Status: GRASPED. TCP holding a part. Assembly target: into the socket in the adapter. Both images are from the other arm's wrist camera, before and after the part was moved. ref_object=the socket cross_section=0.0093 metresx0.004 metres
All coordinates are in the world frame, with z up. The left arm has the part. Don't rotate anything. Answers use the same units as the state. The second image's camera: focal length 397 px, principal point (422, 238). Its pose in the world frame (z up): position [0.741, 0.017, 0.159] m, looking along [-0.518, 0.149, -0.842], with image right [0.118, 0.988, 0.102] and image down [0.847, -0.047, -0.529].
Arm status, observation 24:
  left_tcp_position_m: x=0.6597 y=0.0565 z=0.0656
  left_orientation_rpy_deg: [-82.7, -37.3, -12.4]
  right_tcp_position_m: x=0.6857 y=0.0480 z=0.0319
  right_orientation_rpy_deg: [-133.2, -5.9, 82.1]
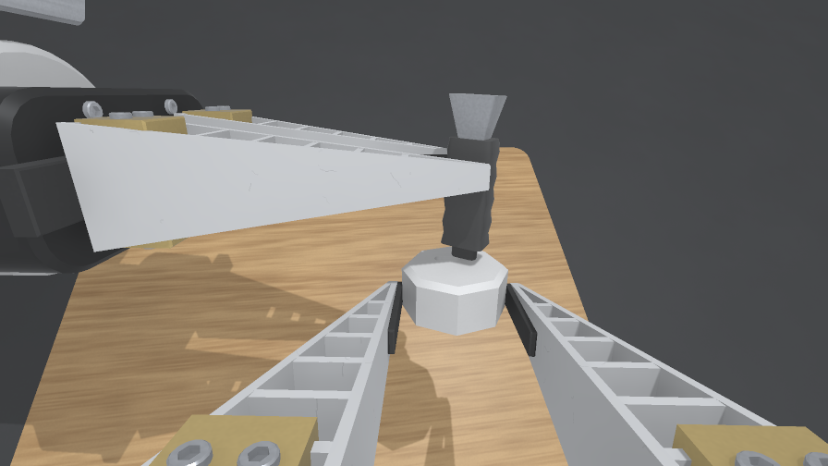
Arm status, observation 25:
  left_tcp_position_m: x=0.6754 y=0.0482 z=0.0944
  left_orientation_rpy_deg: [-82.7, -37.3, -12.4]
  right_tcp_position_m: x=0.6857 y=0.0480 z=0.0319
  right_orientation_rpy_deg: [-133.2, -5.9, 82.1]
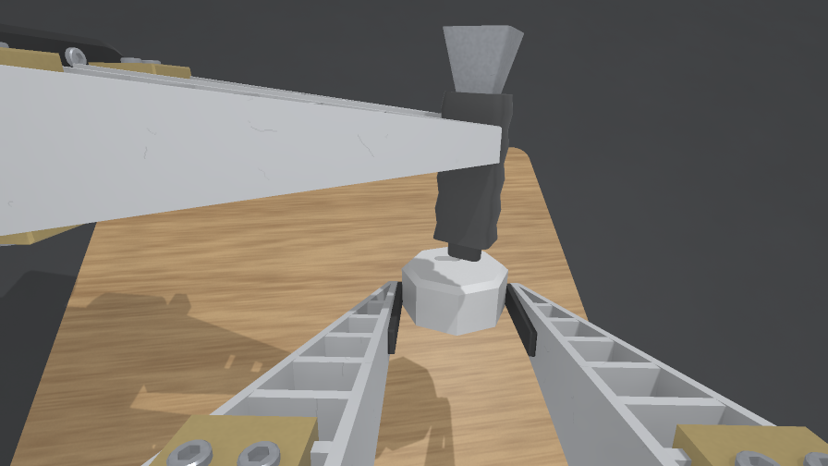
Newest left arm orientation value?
[-82.7, -37.3, -12.4]
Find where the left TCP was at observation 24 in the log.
x=0.6597 y=0.0565 z=0.0656
